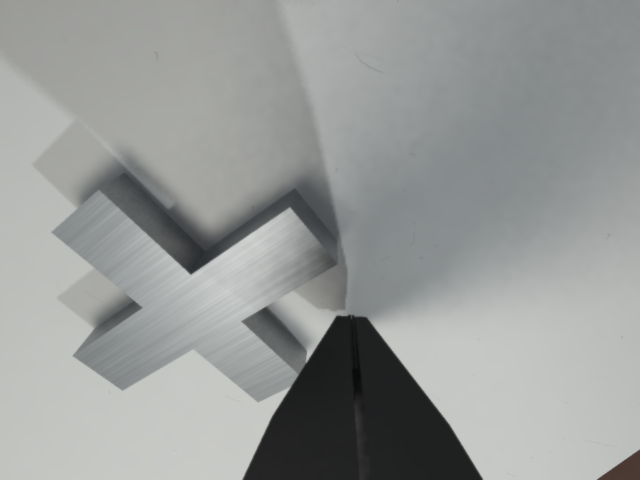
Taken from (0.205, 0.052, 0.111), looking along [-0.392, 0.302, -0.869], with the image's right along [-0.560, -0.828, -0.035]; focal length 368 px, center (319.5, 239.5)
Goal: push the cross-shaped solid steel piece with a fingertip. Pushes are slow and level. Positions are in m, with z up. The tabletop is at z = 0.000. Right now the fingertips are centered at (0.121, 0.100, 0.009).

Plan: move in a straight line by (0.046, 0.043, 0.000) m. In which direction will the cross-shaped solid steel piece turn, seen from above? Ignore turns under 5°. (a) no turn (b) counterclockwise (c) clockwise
a
